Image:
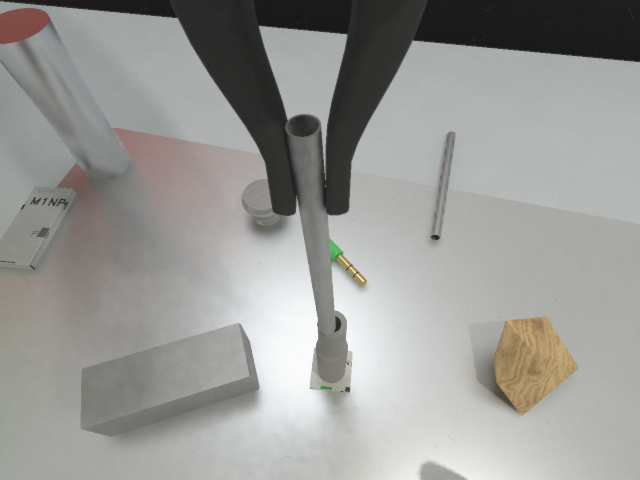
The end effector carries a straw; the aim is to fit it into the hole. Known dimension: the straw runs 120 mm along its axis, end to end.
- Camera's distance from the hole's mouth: 19.7 cm
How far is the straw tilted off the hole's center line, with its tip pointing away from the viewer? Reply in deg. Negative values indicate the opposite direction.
0
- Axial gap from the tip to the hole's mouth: 5 mm
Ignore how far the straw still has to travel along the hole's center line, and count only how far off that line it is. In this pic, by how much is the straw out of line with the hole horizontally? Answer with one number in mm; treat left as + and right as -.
+2 mm
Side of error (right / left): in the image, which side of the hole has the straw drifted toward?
Left
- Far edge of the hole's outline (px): (332, 315)
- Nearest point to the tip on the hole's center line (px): (332, 320)
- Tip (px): (327, 326)
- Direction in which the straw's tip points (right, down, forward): [0.06, 0.55, 0.83]
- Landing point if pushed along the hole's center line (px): (327, 330)
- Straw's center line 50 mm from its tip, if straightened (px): (326, 277)
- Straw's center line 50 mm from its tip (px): (321, 276)
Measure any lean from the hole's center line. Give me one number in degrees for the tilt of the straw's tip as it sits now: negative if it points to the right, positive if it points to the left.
-2°
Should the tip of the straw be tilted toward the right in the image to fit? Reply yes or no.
no
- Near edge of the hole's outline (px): (332, 332)
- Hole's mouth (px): (332, 323)
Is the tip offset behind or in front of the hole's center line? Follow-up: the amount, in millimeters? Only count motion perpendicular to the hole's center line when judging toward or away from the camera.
In front, 3 mm
